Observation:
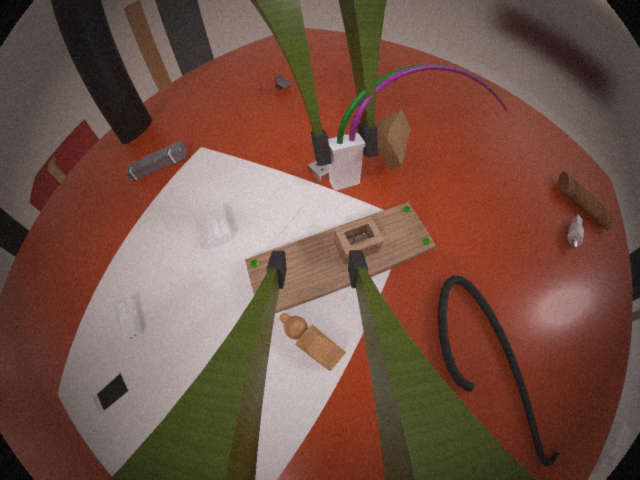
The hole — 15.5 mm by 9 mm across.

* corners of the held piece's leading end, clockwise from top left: [329, 180], [353, 173], [360, 183], [334, 191]

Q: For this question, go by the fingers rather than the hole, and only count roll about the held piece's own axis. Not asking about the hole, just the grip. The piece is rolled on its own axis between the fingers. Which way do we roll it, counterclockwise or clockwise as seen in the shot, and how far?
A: Clockwise, 8°
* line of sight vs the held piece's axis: 44°
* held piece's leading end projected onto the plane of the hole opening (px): [343, 201]
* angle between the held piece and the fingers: 21°

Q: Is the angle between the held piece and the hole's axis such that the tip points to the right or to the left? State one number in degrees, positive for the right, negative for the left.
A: 1
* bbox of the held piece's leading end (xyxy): [329, 173, 360, 191]
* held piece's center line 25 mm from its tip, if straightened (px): [346, 147]
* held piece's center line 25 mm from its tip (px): [345, 146]

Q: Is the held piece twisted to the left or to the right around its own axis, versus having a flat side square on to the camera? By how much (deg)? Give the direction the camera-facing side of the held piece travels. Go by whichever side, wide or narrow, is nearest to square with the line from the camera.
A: right, 25°
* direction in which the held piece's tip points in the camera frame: [0.06, 0.49, 0.87]

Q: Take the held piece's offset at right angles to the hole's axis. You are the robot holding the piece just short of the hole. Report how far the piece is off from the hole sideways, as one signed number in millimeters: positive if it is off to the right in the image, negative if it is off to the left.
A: -12 mm

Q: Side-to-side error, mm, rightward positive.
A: -12 mm

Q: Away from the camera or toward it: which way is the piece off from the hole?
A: away

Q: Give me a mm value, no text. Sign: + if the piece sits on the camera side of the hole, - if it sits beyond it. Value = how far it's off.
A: -21
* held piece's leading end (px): [344, 182]
